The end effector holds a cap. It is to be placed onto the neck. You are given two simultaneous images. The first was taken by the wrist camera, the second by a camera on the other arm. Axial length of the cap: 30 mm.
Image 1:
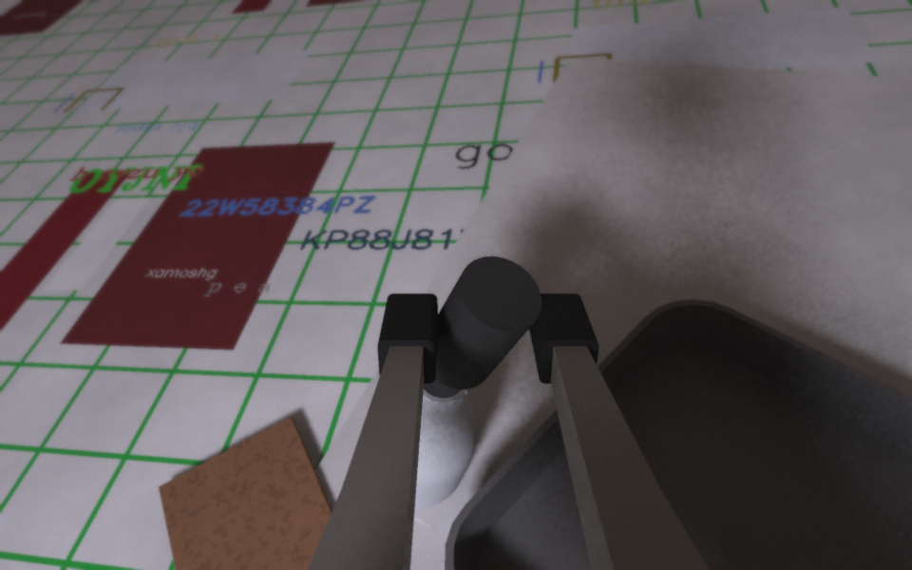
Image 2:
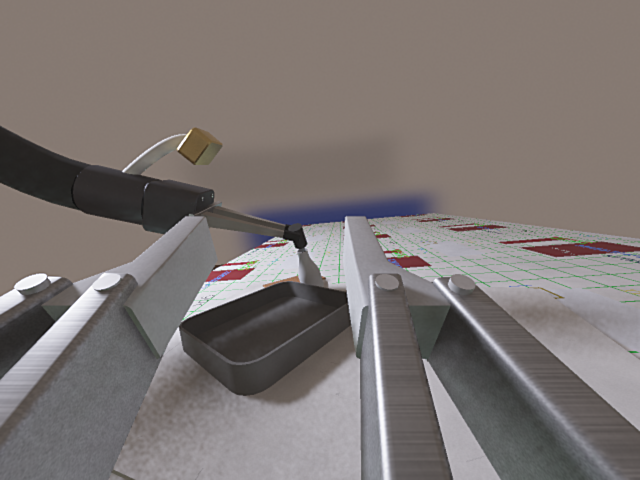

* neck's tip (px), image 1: x=442, y=375
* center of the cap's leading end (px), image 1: x=457, y=355
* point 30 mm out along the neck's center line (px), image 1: x=459, y=316
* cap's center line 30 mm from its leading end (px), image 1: x=501, y=293
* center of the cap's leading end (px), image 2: x=301, y=245
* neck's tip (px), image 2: x=301, y=250
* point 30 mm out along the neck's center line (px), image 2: x=296, y=231
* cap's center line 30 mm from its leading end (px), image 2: x=295, y=227
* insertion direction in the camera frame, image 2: [0.23, 0.87, 0.44]
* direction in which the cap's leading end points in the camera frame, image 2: [0.22, 0.78, 0.58]
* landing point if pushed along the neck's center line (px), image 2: x=302, y=250
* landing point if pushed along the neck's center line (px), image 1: x=451, y=371
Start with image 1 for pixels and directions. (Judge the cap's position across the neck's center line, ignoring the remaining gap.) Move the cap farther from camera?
No
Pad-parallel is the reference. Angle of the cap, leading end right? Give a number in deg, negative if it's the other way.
-18
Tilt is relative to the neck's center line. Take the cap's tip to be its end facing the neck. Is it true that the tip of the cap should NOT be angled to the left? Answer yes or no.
yes
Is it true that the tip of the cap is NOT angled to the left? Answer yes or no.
no
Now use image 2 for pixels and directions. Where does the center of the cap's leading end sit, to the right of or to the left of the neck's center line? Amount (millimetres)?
right, 1 mm
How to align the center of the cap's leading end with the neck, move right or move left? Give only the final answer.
left
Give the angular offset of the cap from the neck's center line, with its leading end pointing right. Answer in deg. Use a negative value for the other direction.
1
